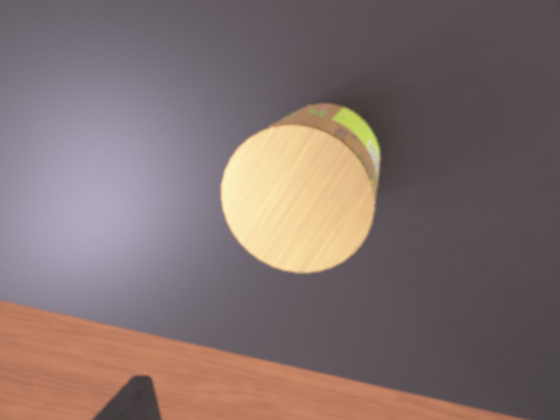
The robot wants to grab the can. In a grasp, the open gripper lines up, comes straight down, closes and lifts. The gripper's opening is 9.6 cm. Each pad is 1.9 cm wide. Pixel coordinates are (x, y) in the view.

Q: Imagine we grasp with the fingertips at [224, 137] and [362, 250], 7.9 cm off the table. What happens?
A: It's held firmly, and lifts cleanly.
